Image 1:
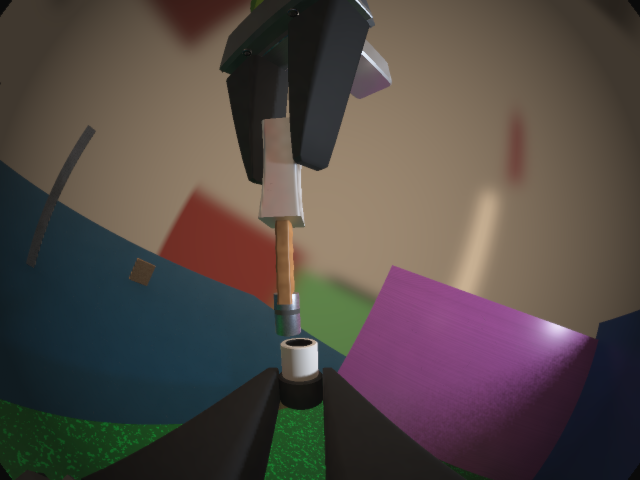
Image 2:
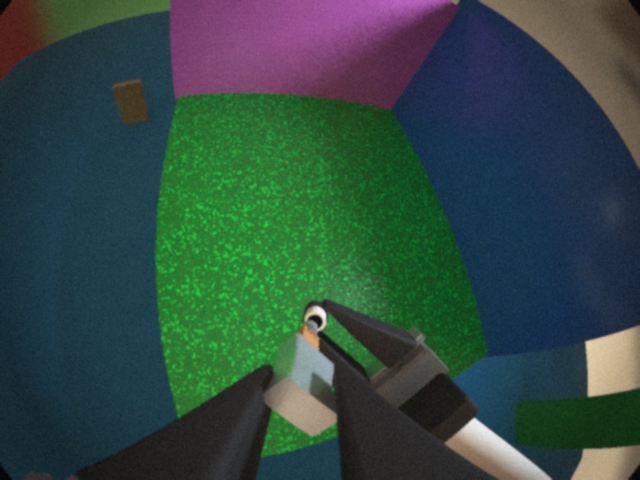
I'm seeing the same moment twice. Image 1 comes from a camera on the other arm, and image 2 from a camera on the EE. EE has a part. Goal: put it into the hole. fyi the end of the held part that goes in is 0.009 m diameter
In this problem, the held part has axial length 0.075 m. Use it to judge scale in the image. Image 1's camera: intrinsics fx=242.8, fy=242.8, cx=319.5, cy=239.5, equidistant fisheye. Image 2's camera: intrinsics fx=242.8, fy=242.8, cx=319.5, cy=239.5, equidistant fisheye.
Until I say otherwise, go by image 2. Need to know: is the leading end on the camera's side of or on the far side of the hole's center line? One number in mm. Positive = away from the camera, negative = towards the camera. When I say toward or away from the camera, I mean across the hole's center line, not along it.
2.5
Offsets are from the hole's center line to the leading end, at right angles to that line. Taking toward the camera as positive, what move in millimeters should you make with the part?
2.5 mm
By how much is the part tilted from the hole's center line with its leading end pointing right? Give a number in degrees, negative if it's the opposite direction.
-1.1
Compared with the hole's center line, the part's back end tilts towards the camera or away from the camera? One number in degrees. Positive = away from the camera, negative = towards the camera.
1.9
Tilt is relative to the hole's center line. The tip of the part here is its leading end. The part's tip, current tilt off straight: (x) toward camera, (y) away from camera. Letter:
x
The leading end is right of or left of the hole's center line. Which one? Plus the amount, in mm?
2.8 mm left
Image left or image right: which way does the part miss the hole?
Image left
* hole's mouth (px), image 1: (298, 342)
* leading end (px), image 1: (288, 332)
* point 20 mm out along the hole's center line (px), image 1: (297, 287)
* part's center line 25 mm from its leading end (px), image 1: (285, 263)
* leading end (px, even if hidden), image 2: (309, 326)
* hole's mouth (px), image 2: (314, 321)
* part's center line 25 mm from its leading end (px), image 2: (307, 345)
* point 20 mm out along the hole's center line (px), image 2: (313, 333)
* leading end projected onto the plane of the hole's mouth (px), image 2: (309, 325)
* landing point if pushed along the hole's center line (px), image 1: (288, 342)
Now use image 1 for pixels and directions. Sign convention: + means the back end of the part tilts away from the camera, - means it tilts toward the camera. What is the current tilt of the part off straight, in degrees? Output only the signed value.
-1.9
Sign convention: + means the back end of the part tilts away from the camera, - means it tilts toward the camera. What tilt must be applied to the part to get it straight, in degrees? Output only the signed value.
+1.9
